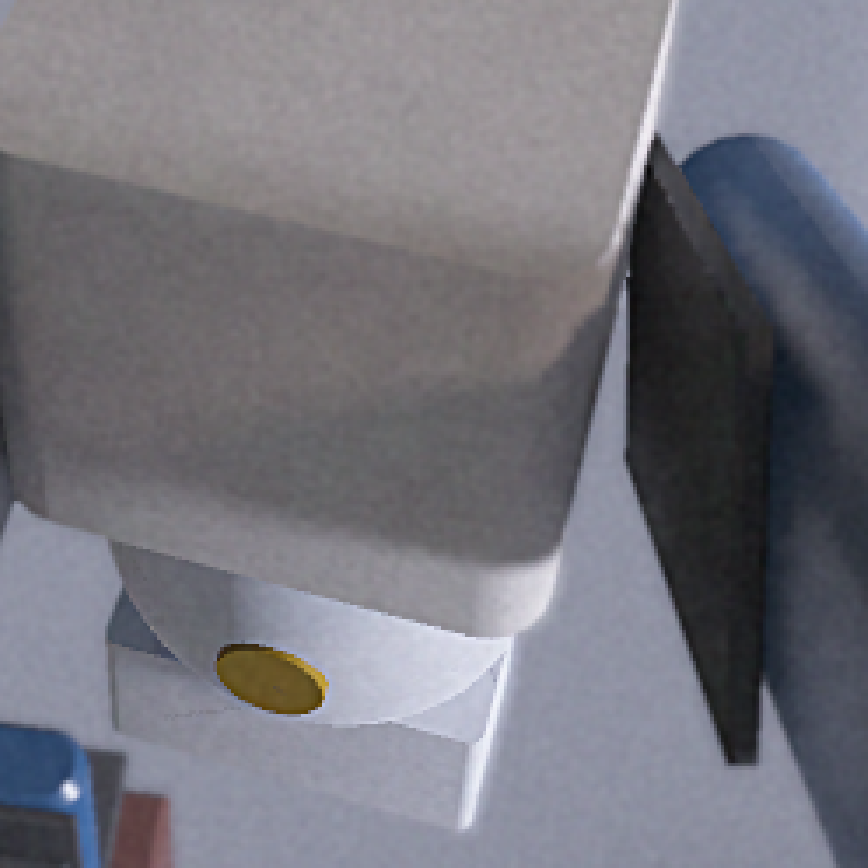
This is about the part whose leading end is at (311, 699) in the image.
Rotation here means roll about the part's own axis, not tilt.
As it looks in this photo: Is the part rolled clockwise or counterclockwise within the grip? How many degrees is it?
Clockwise, 16°
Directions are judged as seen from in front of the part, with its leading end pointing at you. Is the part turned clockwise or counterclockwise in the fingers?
Counterclockwise
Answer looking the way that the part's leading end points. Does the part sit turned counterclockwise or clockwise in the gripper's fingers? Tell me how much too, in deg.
Clockwise, 16°
